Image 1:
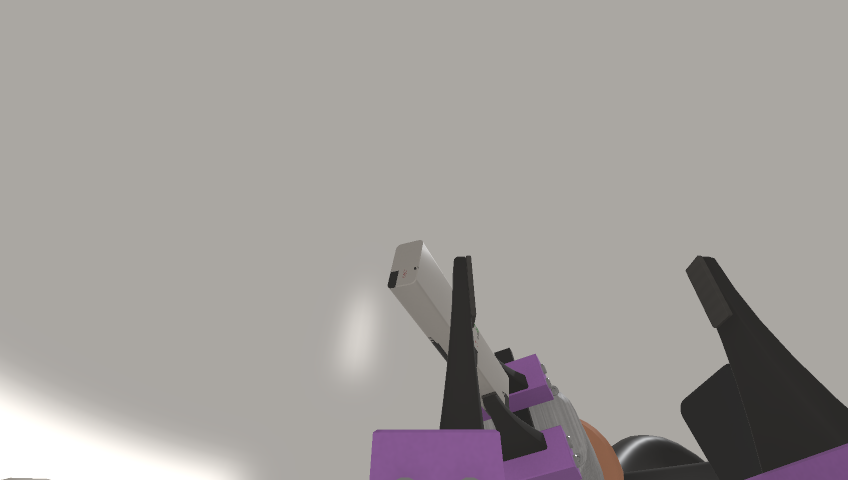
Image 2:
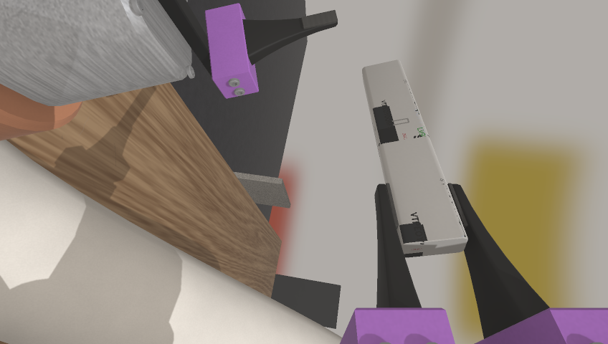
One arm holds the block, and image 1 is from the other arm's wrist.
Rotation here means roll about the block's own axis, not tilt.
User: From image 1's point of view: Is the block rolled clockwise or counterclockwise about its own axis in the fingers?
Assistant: clockwise

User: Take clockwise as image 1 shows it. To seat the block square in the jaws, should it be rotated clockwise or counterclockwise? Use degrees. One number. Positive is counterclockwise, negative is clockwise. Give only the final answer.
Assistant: 14.0

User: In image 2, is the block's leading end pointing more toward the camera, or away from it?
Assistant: away
